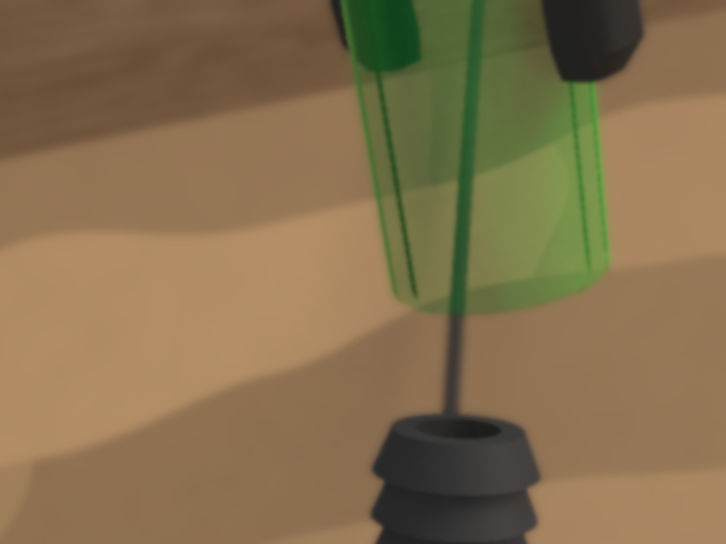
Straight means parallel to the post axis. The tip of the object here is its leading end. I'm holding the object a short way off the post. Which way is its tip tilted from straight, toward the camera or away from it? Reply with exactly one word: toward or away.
away

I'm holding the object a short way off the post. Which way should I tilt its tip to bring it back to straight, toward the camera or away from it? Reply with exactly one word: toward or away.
toward

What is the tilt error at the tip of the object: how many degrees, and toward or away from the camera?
12° away from the camera

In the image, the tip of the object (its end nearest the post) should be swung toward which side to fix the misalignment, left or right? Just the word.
left

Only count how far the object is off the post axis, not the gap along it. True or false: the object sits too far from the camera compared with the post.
True

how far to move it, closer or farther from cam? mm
closer, 2.8 mm

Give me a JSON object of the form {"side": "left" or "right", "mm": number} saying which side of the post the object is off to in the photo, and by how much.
{"side": "right", "mm": 2.7}
